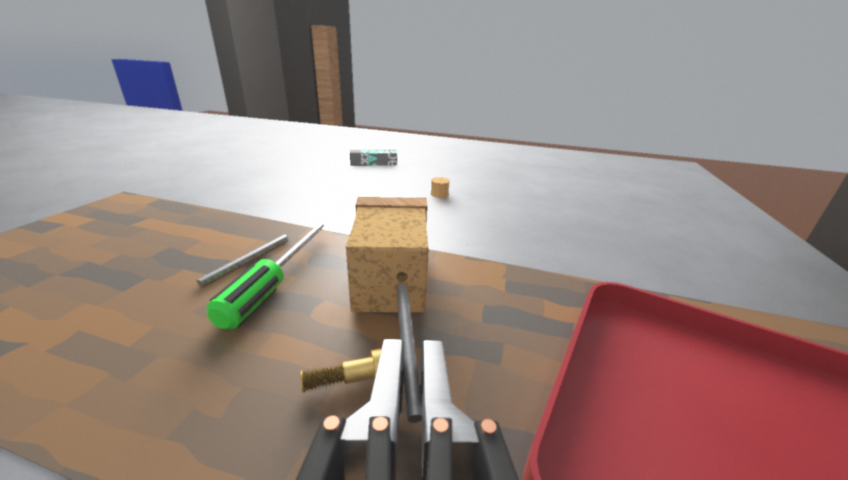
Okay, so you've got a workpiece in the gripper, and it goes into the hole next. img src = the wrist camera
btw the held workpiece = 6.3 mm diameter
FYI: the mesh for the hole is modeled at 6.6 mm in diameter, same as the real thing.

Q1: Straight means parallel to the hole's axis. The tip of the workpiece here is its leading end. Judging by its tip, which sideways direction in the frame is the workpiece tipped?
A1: Left
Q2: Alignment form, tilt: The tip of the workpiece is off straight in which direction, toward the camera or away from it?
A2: The tip is off straight by 8° toward the camera.
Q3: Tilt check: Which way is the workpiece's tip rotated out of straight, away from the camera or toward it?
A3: The tip is rotated 8° toward the camera.
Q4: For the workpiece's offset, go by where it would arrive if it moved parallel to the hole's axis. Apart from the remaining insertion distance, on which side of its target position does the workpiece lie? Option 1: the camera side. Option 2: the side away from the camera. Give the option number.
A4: 2
